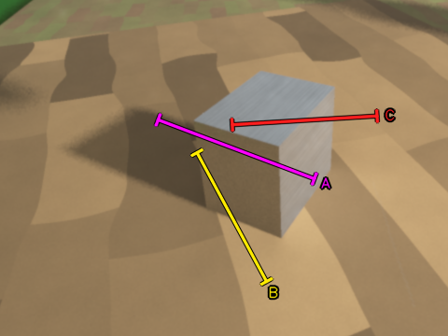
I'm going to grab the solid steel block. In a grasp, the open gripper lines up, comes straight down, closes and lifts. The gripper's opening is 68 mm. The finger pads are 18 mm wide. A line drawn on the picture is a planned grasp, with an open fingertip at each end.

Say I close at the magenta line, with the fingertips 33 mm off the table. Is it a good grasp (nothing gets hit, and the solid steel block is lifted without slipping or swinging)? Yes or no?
Yes
